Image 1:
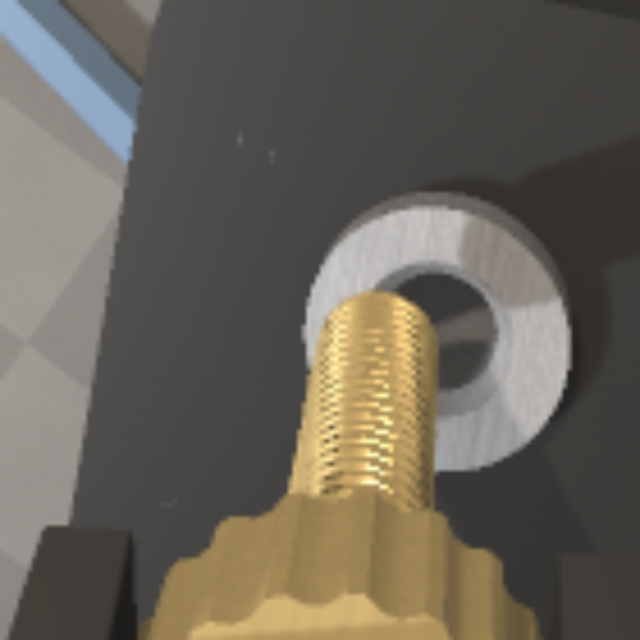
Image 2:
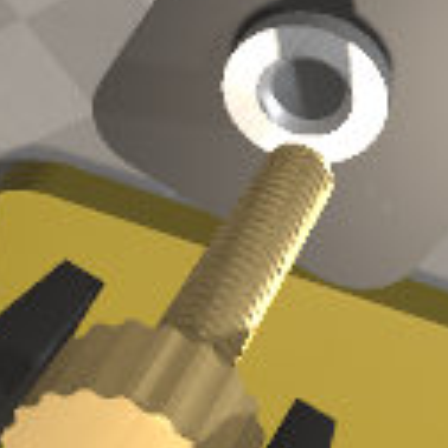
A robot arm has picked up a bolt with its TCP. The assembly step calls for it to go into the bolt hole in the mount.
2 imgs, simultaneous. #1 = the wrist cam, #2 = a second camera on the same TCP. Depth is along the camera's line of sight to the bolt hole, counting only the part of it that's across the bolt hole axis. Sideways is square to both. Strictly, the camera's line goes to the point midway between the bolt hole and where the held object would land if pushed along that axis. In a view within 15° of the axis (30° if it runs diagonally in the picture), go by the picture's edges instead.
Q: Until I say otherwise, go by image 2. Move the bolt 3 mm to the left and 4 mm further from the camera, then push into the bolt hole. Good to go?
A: No. That move goes the wrong way. Tilt the bolt's back end 7° to the right, pivoting on its tip. Shift the bolt 3 mm to the left and 4 mm nearer to the camera. Then guide it straight in.
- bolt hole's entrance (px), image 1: [435, 339]
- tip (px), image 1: [377, 347]
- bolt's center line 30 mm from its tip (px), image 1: [352, 577]
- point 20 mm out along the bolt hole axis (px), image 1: [400, 463]
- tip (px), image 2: [299, 172]
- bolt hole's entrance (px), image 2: [304, 96]
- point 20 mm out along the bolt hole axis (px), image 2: [262, 195]
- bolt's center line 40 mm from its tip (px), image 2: [159, 407]
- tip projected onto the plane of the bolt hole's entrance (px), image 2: [318, 125]
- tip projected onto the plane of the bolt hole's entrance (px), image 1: [395, 294]
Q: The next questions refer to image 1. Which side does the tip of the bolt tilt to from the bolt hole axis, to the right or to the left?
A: left
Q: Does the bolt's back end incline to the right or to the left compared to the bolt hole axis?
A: right
